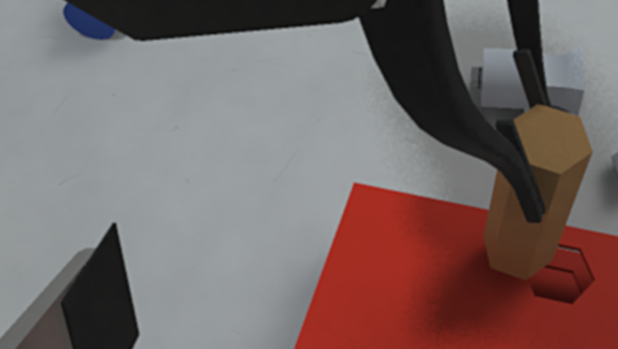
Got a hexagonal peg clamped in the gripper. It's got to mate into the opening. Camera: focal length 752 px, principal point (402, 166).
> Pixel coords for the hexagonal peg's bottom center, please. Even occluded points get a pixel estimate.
(517, 248)
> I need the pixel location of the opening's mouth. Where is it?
(557, 271)
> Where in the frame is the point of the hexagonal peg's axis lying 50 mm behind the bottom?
(542, 162)
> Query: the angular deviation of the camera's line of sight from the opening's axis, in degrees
28.8°
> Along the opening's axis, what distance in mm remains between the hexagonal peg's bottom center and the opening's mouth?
6.2 mm
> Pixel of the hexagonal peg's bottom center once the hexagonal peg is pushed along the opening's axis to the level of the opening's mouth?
(515, 256)
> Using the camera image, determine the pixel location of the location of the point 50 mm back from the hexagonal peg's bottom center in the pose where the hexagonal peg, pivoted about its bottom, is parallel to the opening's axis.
(534, 163)
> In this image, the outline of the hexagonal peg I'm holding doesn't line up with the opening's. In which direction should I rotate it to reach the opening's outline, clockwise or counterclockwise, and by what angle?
Counterclockwise, 7.3°.
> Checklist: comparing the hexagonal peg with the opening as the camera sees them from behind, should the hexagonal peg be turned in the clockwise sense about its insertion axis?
No
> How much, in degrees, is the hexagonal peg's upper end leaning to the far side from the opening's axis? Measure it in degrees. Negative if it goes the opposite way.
1.3
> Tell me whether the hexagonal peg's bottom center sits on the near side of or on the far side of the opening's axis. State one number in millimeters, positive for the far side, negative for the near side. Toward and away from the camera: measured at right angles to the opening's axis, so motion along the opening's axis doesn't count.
1.4
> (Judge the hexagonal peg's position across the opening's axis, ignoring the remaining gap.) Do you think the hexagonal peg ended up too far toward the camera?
No
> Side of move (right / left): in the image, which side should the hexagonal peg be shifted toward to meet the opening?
Right
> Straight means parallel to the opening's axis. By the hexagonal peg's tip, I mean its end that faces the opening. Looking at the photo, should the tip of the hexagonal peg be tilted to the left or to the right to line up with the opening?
To the right.
